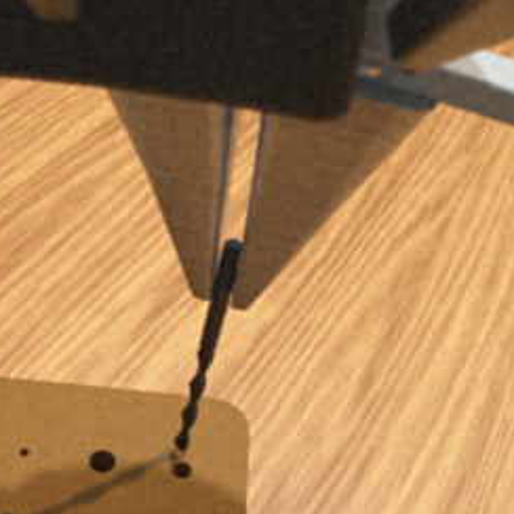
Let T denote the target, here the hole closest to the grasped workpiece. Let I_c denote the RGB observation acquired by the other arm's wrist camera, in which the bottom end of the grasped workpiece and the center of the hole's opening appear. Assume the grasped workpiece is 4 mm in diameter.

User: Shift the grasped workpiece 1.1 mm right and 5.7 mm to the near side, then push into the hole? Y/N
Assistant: No. Swing the grasped workpiece's back end 6 degrees left and 3 degrees to the near side, pivoting on its bottom. Then make that move, and slide it straight in.
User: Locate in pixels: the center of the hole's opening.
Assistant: [181, 470]
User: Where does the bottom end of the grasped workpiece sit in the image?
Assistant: [179, 446]
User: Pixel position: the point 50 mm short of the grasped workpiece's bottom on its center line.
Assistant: [222, 291]
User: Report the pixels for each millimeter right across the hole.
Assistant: 4.0
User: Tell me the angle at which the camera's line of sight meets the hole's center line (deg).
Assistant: 36 degrees
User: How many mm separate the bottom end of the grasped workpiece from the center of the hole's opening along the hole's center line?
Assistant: 1.9 mm
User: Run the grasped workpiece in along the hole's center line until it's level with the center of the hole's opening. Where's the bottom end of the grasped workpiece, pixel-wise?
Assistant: [179, 451]
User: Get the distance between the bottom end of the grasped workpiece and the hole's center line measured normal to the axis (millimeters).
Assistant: 5.8 mm
